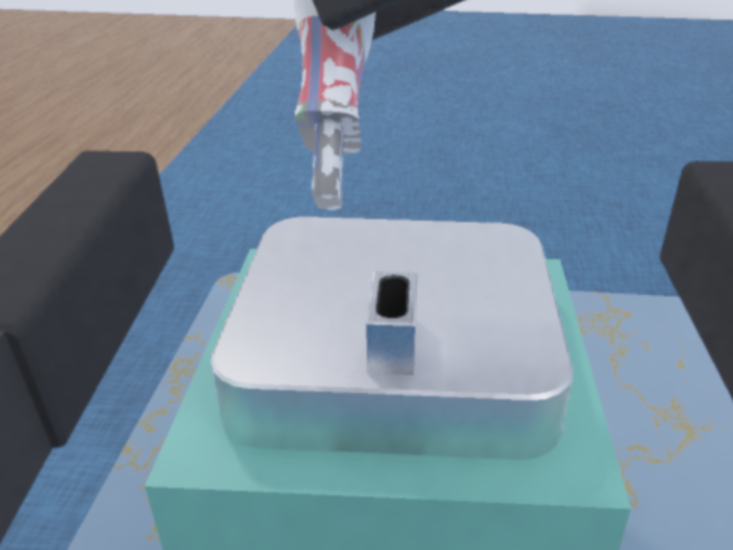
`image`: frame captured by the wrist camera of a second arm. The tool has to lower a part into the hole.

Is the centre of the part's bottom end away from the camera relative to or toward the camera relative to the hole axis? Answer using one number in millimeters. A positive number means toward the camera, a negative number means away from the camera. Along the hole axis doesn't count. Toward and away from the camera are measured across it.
9.2
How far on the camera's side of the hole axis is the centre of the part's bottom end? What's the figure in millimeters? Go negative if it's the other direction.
9.2
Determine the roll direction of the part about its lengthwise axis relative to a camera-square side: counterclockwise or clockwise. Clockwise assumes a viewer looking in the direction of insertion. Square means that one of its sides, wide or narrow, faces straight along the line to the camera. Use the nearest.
Clockwise
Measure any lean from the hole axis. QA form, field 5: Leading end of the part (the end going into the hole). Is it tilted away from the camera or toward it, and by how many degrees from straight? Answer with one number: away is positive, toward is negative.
-40°
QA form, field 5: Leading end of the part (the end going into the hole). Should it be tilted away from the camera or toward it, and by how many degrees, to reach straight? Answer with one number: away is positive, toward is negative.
40°
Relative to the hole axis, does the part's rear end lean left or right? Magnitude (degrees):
Right, 3°
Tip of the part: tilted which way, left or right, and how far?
3° to the left
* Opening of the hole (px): (393,295)
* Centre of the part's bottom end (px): (327,202)
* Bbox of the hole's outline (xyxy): [377, 276, 407, 317]
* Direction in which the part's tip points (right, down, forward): [-0.02, 0.99, -0.16]
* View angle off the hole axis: 54°
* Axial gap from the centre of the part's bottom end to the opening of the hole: 28.1 mm
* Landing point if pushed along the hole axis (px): (333,324)
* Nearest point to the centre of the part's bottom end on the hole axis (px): (393,178)
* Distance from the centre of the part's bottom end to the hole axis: 15.6 mm
